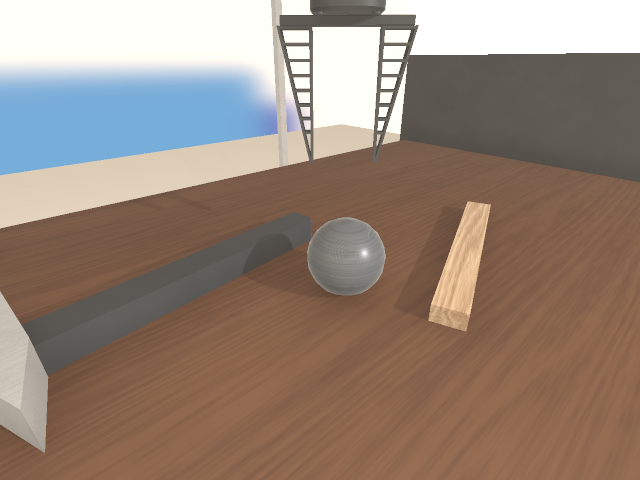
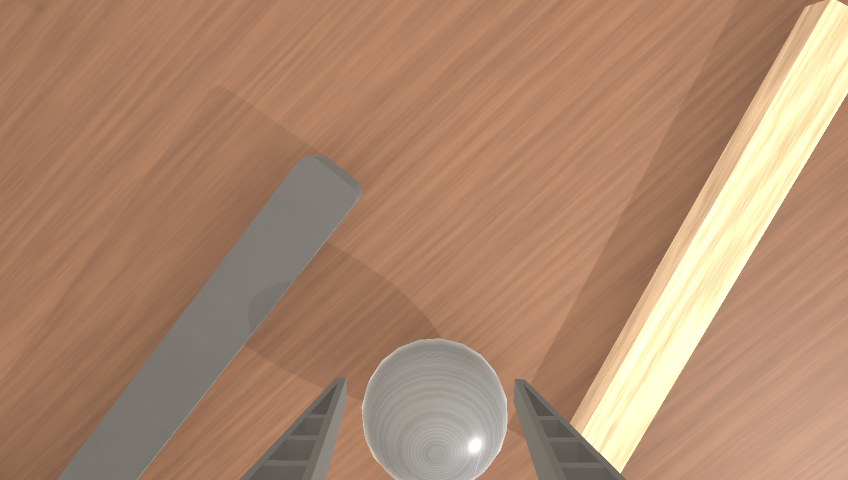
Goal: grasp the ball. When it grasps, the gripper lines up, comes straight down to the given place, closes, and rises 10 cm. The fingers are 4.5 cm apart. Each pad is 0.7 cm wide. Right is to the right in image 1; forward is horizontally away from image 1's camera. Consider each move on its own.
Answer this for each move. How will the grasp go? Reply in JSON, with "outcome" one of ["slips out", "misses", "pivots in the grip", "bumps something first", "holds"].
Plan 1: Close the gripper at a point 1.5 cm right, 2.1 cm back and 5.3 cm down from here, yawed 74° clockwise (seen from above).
{"outcome": "bumps something first"}
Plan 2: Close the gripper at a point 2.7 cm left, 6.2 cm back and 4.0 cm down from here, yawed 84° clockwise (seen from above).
{"outcome": "misses"}
